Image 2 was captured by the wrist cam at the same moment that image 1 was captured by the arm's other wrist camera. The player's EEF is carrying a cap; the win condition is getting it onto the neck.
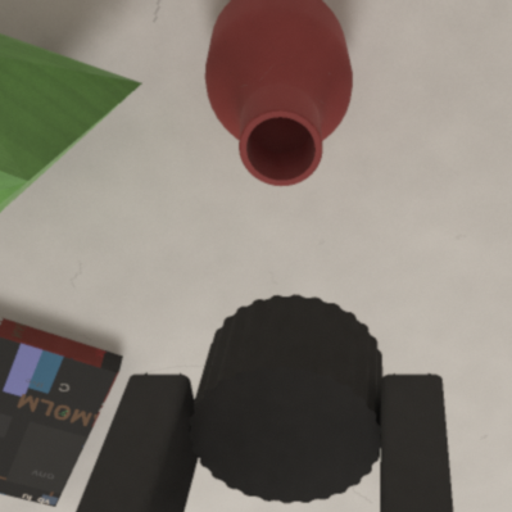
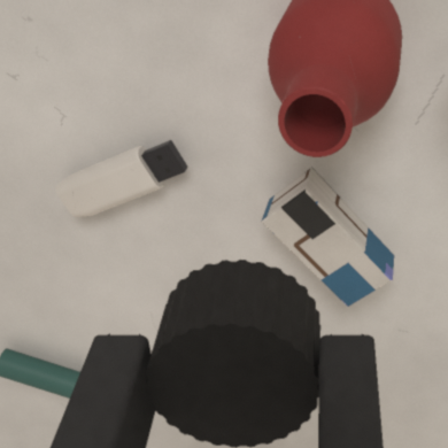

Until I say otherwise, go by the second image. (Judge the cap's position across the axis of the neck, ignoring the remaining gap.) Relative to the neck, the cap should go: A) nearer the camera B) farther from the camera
A

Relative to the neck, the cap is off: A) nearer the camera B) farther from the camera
B

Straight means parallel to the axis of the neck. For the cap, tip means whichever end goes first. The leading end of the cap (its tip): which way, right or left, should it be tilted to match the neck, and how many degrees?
Right, 6.4°

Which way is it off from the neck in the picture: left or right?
Left

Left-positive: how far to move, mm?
-1.4 mm
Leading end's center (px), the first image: (296, 364)
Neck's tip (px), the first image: (281, 149)
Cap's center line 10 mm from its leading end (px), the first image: (289, 412)
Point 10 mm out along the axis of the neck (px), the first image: (281, 169)
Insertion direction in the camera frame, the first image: [-0.12, -0.59, 0.80]
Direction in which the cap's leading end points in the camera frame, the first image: [0.00, -0.59, 0.81]
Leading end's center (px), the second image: (243, 323)
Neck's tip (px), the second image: (314, 123)
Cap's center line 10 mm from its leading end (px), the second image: (236, 365)
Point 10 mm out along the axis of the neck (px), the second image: (309, 141)
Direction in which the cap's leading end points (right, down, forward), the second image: [0.00, -0.59, 0.81]
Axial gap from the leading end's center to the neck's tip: 76.7 mm
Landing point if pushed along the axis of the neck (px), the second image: (307, 127)
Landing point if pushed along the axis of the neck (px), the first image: (288, 145)

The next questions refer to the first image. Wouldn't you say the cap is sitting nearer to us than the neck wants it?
Yes

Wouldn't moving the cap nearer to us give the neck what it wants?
No
